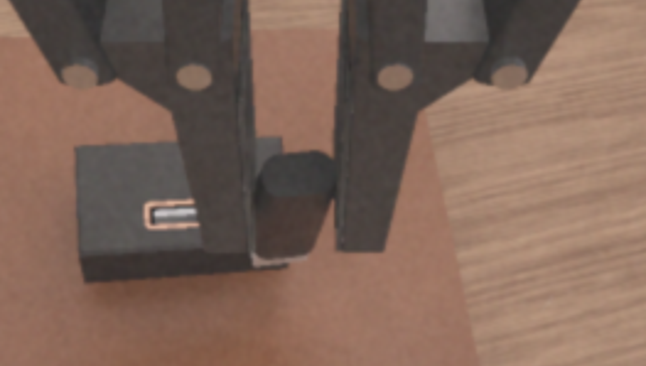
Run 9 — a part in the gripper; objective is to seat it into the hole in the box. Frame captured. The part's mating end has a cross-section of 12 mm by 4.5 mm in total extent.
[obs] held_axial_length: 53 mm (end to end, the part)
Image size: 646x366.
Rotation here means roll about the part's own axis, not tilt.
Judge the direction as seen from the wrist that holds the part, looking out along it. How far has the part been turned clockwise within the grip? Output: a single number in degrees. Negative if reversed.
-8
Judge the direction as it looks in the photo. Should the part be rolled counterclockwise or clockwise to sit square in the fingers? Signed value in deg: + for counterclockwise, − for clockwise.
-8
